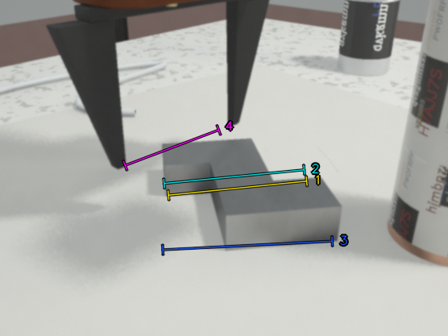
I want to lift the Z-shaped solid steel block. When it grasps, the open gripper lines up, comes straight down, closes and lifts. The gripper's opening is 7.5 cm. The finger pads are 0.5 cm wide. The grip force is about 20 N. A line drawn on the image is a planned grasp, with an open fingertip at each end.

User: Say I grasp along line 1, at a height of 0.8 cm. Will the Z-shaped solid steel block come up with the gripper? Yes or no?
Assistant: Yes
